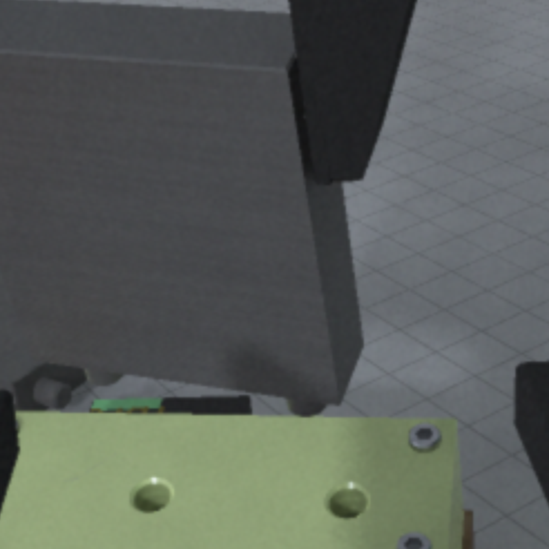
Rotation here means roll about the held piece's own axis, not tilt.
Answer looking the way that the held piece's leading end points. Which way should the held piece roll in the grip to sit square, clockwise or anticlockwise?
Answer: Anticlockwise
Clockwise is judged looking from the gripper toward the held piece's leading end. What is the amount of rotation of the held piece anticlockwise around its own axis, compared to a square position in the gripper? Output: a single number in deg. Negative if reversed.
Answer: -3
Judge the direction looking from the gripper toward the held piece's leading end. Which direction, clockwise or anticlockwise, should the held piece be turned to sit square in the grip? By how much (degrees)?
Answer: 3° anticlockwise
